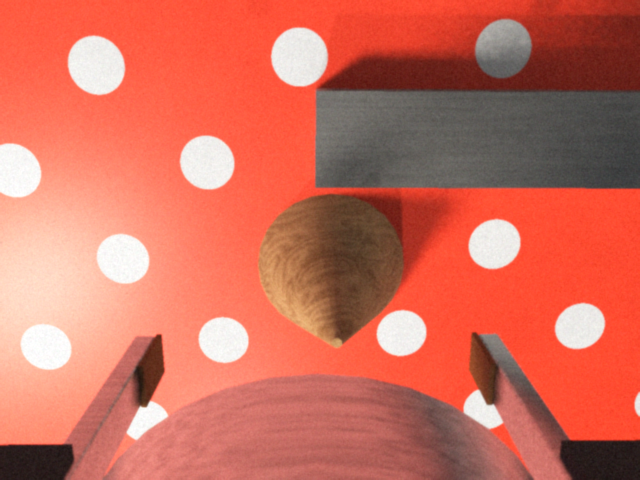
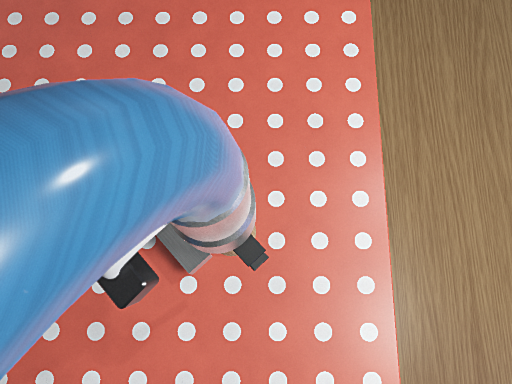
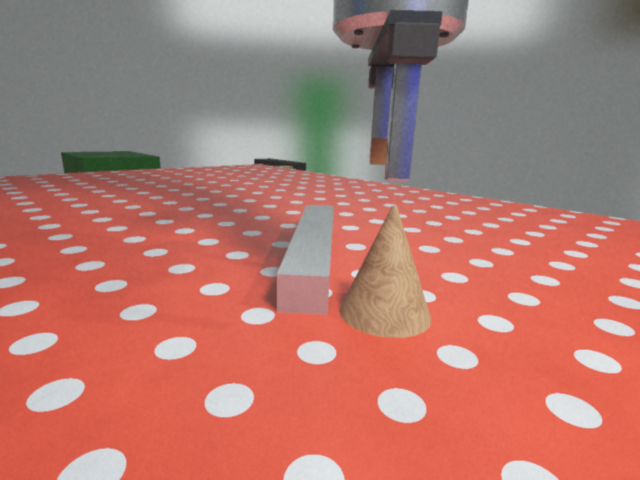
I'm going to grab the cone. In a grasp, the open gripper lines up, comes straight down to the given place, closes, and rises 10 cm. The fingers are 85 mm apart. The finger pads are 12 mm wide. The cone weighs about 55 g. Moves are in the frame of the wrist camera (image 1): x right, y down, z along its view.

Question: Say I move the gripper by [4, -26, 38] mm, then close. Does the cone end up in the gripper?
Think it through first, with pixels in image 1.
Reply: Open fingertips: [205, 254] and [453, 253]
Their height above the table: 58 mm
Way in: clear.
Between the pads: nothing. They close 8 mm to the side of it.
Answer: No

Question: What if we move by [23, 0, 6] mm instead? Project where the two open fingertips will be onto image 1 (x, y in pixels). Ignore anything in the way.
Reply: [248, 349] and [543, 347]

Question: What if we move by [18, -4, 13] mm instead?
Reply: [235, 331] and [518, 329]

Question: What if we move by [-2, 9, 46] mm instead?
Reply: [191, 352] and [429, 351]

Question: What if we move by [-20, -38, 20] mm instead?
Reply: [117, 217] and [389, 216]

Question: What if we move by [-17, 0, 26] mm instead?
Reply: [131, 337] and [394, 335]

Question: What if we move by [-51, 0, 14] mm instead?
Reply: [6, 344] and [289, 342]

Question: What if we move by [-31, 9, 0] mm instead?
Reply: [52, 386] and [358, 384]

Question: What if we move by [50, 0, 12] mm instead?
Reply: [343, 345] and [627, 343]
